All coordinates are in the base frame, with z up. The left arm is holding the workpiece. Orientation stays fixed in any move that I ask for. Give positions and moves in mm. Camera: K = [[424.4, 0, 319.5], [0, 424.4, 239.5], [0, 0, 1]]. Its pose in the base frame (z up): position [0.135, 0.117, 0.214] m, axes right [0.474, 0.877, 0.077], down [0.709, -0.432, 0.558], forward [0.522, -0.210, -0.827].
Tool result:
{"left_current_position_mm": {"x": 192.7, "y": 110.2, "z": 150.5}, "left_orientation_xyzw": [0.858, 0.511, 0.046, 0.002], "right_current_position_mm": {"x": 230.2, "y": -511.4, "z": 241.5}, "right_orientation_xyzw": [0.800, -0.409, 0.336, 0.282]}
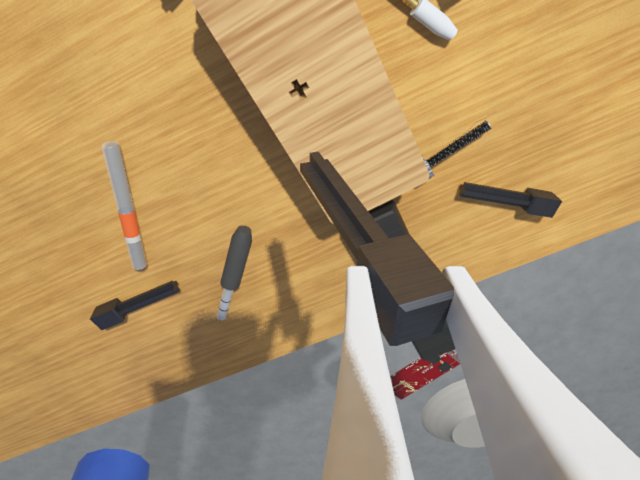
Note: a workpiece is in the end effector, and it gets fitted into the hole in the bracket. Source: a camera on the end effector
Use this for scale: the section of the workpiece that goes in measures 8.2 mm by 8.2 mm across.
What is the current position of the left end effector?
{"x": 192.7, "y": 110.2, "z": 150.5}

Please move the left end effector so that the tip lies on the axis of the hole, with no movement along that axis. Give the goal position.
{"x": 189.6, "y": 110.0, "z": 150.5}

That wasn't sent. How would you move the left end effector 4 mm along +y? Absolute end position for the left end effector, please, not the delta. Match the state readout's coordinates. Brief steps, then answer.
Now at {"x": 192.7, "y": 110.2, "z": 150.5}
Move by {"x": 0.0, "y": 4.0, "z": 0.0}
x: 192.7 + 0.0 = 192.7
y: 110.2 + 4.0 = 114.2
z: 150.5 + 0.0 = 150.5
Answer: {"x": 192.7, "y": 114.2, "z": 150.5}
